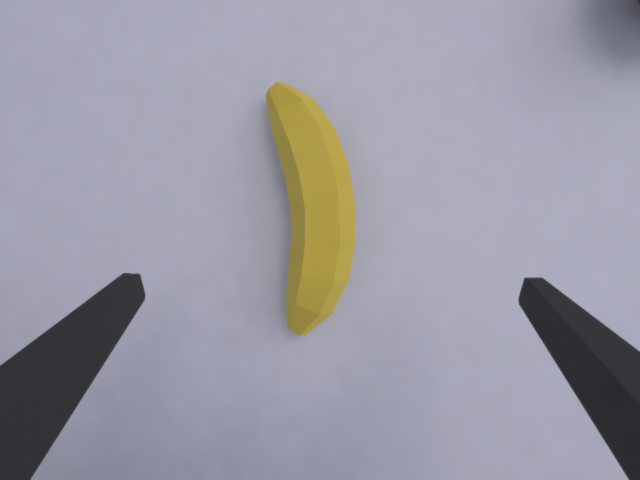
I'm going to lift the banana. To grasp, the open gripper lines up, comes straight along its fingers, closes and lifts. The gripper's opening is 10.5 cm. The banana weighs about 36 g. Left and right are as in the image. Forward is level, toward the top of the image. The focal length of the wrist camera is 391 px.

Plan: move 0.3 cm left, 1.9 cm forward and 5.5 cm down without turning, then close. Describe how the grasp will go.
It's held firmly, and lifts cleanly.

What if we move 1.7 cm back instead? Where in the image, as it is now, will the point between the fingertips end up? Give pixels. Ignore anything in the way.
(329, 347)

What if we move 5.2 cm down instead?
(329, 265)

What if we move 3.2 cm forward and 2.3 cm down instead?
(329, 177)

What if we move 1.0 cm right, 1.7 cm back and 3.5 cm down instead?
(356, 316)
